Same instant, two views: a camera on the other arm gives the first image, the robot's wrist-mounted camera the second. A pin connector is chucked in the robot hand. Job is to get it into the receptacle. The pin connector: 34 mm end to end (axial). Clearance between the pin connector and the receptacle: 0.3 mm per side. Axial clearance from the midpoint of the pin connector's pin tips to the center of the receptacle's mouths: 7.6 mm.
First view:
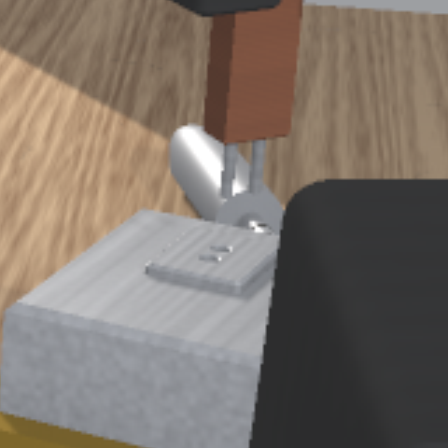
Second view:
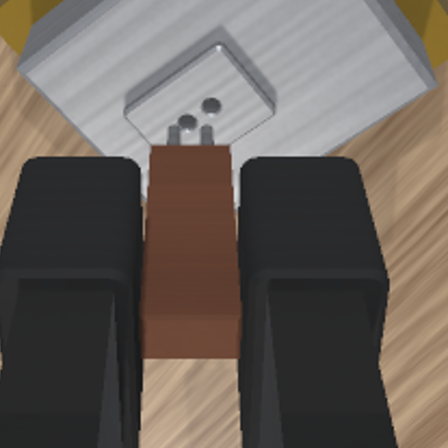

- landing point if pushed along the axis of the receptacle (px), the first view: (233, 260)
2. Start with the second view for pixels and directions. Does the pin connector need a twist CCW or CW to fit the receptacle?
It needs a 39° twist CCW.
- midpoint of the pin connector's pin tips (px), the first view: (240, 194)
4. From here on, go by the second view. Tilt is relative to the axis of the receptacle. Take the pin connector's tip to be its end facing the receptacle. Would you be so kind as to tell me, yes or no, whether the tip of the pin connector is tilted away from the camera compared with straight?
Yes
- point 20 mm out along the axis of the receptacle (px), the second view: (194, 216)
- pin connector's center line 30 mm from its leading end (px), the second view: (190, 306)
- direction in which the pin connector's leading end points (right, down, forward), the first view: [0.00, 0.90, 0.43]
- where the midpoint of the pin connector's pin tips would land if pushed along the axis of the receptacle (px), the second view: (192, 95)
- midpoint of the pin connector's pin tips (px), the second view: (190, 130)
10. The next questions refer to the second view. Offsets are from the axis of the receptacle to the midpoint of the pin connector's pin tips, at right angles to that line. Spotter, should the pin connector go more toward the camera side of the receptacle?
No
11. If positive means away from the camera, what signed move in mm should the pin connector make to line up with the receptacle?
+2.4 mm
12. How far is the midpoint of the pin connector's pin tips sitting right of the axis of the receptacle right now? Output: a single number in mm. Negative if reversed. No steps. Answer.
-0.9
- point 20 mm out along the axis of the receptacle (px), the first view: (233, 77)
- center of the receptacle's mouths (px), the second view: (199, 114)
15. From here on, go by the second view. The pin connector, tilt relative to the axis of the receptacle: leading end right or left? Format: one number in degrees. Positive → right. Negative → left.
-2
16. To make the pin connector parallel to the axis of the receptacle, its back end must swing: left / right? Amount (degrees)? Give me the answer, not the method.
left, 2°
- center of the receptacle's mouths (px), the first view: (215, 253)
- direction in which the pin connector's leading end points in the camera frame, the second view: [0.00, -0.56, 0.83]
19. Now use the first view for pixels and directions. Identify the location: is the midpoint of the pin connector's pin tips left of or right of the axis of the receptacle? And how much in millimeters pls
right, 2.0 mm
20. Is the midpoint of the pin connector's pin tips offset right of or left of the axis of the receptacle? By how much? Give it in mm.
right, 2.0 mm
